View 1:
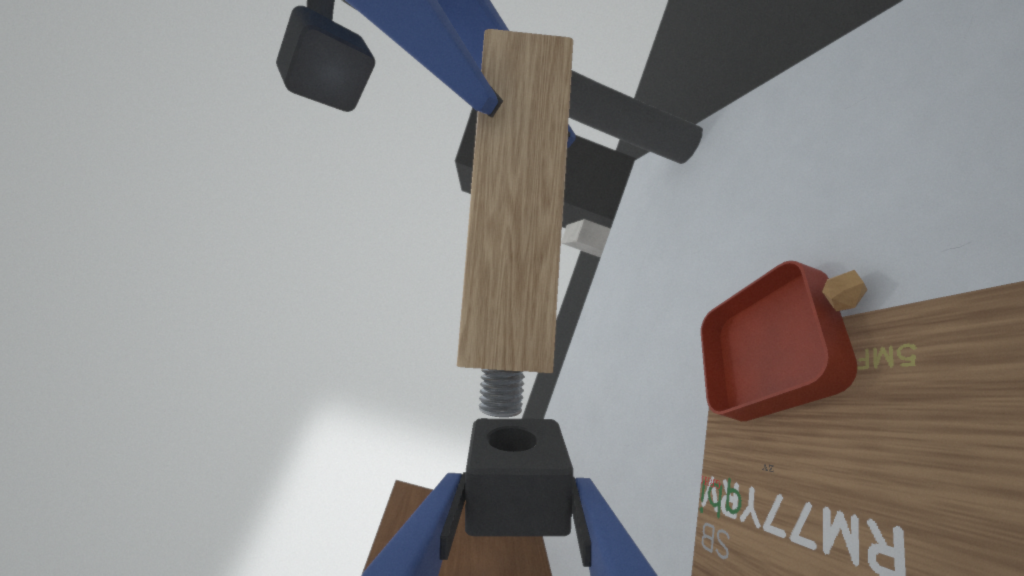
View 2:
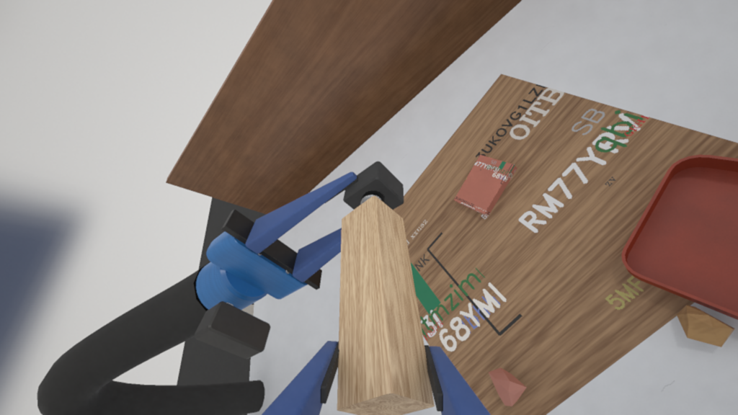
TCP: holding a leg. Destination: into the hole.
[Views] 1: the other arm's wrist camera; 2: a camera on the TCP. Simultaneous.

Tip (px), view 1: (500, 410)
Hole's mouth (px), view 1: (512, 437)
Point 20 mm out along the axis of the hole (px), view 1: (514, 383)
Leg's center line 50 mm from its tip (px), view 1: (510, 270)
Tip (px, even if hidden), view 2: (371, 202)
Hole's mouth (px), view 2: (373, 199)
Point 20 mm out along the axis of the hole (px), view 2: (372, 218)
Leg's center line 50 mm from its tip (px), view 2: (375, 257)
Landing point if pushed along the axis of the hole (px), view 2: (372, 194)
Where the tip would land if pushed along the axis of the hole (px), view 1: (499, 434)

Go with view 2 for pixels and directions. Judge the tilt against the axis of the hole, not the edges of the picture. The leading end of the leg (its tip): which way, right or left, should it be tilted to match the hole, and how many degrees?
Right, 6°

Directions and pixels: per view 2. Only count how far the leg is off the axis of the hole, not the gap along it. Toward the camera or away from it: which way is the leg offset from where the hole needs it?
Toward

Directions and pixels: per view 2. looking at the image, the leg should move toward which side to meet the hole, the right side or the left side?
the right side

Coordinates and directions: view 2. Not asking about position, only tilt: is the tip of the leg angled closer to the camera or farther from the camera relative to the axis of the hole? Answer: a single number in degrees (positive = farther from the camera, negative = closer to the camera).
2

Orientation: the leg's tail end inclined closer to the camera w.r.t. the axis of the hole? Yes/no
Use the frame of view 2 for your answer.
Yes

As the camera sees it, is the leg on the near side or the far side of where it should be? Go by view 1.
the far side

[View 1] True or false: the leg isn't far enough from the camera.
False

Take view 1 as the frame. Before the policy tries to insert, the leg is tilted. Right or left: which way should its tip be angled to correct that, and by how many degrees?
Right, 3 degrees

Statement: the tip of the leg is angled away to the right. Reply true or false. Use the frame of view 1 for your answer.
false

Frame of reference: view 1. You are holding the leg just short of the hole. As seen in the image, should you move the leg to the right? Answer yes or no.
Yes

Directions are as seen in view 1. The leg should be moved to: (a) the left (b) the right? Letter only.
b
